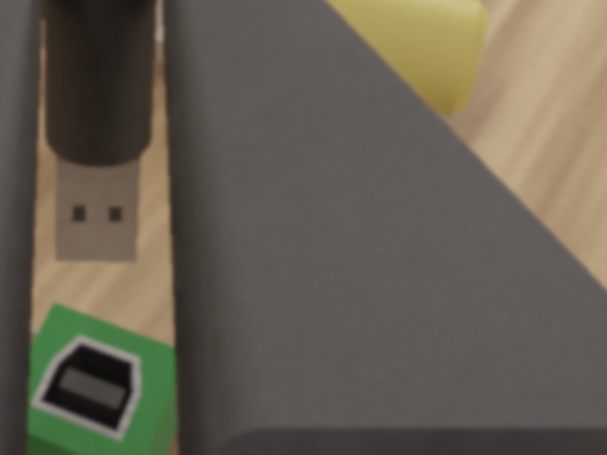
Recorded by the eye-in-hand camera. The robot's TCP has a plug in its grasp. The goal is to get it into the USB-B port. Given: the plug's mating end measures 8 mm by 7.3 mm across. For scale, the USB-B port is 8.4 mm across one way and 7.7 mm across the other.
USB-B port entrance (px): (92, 384)
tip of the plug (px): (95, 241)
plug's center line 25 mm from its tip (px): (100, 15)
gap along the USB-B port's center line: 13 mm
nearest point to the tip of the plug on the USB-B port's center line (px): (95, 311)
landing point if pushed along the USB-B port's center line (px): (93, 314)

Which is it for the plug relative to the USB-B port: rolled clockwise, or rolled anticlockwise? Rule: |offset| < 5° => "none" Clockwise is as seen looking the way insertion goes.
anticlockwise

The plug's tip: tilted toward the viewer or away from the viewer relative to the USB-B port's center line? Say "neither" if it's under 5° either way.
toward

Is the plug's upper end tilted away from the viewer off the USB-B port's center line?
yes

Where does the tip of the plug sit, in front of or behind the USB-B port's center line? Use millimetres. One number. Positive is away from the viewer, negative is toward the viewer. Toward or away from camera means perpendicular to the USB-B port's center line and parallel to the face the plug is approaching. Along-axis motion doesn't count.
8

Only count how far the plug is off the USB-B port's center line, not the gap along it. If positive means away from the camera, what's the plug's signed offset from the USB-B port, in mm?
+8 mm
